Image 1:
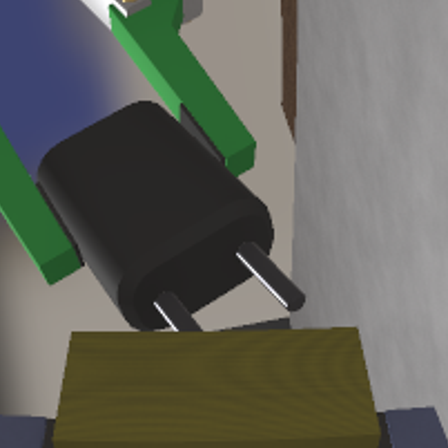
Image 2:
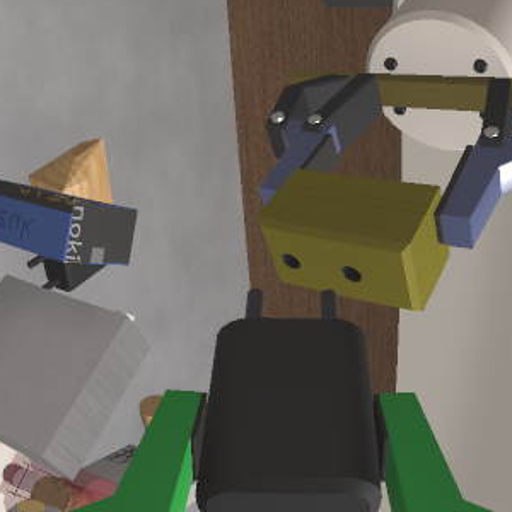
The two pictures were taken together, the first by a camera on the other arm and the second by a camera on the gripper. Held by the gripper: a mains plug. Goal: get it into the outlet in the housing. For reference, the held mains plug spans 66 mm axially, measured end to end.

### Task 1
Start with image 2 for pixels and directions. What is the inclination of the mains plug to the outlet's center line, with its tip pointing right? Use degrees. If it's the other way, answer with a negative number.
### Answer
-22

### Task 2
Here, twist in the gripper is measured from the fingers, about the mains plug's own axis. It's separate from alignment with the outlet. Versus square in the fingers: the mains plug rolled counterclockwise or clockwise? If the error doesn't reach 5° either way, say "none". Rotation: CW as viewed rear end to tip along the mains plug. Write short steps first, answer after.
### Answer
Across its tip, its midline runs from (247, 292) to (335, 293)
Square in the fingers, that would run from (247, 292) to (335, 293)
So it's rolled about 0°
Final answer: none

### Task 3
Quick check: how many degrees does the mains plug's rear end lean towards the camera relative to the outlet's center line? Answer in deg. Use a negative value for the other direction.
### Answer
21

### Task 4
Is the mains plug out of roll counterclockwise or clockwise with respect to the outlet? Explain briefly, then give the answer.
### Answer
Across its tip, its midline runs from (247, 292) to (335, 293)
Matched to the outlet, that would run from (249, 300) to (335, 286)
So it's rolled about 14° clockwise
Final answer: clockwise

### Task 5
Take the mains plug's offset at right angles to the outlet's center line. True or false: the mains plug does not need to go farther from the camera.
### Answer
True

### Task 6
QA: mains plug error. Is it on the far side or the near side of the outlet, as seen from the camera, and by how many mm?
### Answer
Far side, 1.0 mm
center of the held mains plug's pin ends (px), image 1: (255, 332)
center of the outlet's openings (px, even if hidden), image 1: (244, 380)
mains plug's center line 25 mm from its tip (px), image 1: (187, 253)
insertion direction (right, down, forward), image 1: [0.02, 0.51, -0.86]
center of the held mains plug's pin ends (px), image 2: (291, 293)
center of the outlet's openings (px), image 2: (320, 267)
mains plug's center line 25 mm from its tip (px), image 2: (290, 364)
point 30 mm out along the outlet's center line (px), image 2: (263, 349)
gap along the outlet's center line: 11.3 mm
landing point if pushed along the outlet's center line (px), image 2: (311, 264)
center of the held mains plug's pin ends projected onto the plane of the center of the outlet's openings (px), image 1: (259, 377)

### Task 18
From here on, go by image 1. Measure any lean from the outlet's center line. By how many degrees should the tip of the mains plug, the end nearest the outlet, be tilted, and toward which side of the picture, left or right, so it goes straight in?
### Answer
30° to the left
